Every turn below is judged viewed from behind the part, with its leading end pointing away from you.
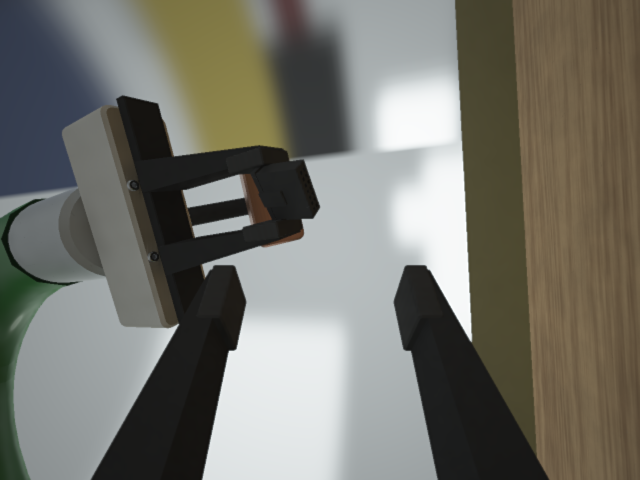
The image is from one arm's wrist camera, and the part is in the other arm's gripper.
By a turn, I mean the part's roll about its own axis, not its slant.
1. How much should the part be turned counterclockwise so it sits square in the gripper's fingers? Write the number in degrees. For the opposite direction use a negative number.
27
